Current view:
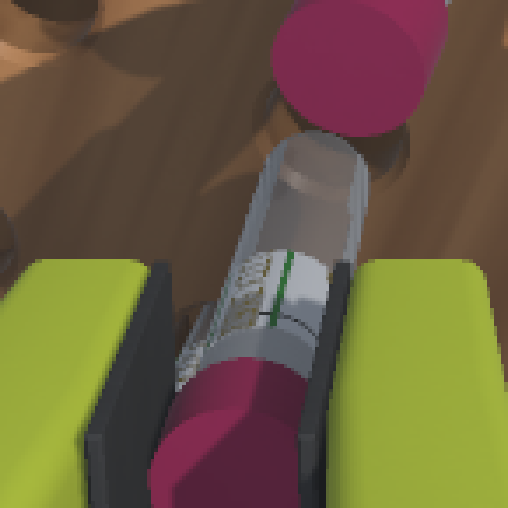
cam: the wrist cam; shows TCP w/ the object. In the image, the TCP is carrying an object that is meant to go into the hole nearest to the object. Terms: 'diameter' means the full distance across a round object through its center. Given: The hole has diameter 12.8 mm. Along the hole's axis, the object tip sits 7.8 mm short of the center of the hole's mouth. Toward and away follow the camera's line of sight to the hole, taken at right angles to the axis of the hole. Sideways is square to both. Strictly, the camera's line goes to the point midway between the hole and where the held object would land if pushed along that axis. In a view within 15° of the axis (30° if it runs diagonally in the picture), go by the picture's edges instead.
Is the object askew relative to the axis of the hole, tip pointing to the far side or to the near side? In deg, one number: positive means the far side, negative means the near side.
16.7
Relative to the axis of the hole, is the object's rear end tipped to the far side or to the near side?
near side
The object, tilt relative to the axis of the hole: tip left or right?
left
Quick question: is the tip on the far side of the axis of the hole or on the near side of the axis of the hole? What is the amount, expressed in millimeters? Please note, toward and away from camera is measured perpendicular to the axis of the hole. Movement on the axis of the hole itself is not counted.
0.6 mm to the near side
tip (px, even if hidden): (316, 179)
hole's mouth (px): (330, 133)
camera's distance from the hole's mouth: 22.5 cm
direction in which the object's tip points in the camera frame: [0.00, -0.35, 0.94]
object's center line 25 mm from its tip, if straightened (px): (235, 350)
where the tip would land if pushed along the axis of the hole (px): (339, 132)
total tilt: 17.1°
